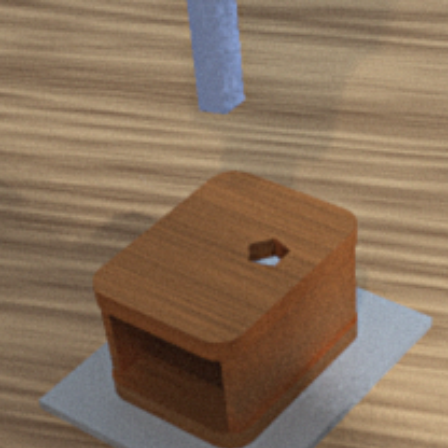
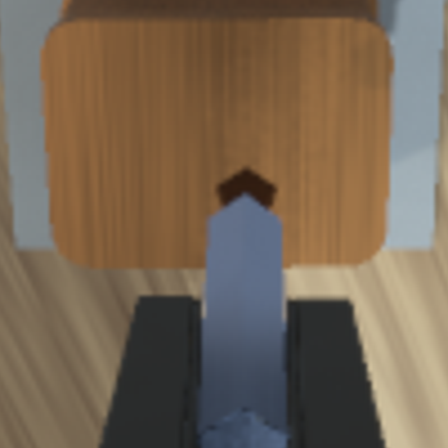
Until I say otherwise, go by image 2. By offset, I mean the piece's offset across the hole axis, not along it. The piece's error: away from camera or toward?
Toward the camera.
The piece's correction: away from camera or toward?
Away from the camera.
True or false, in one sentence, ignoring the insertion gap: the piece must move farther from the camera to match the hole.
True, it must move farther from the camera.
